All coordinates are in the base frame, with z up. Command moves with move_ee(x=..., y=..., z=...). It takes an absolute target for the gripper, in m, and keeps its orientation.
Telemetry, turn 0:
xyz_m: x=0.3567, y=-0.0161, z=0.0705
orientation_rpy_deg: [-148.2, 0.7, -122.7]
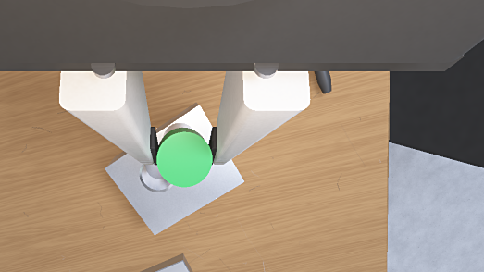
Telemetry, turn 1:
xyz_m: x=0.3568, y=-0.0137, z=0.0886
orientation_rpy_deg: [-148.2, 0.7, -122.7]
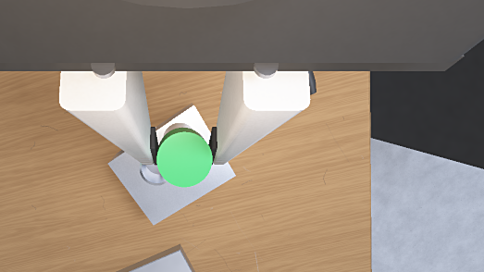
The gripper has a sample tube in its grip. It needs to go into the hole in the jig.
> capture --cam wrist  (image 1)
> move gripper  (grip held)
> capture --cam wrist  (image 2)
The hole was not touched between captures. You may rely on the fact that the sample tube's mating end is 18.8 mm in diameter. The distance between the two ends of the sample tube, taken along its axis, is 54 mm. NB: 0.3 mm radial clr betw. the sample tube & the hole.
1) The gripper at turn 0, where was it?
x=0.3567, y=-0.0161, z=0.0705
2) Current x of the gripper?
0.3568
